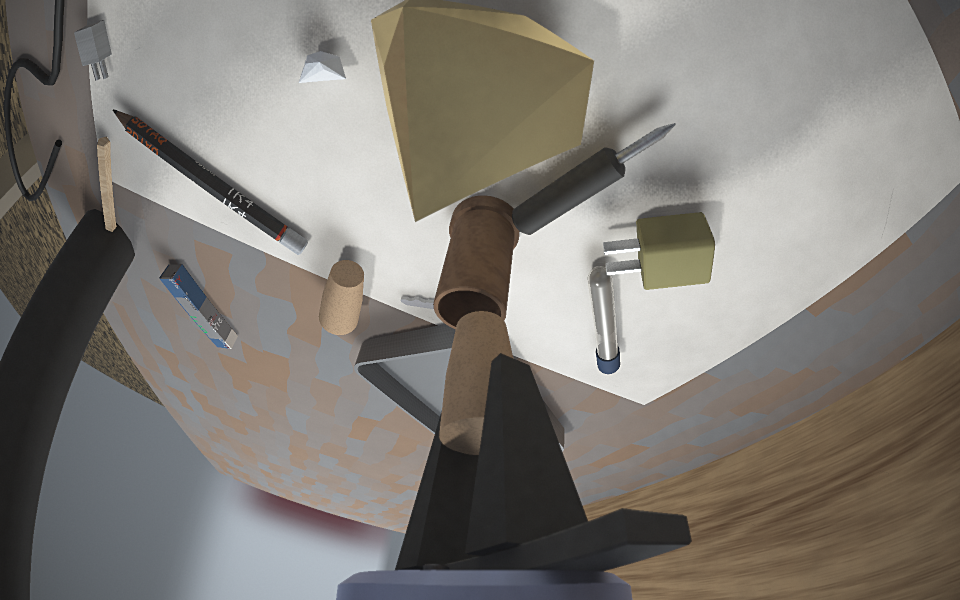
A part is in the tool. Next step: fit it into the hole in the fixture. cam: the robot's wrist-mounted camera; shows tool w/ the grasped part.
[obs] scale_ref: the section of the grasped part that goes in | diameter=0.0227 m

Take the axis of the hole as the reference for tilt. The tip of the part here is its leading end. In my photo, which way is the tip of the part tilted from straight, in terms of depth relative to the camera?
Away from the camera
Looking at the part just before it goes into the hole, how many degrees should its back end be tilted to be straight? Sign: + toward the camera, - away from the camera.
-7°
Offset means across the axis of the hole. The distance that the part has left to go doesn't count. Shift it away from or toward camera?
Away
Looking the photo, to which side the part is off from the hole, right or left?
Right
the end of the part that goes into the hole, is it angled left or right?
left
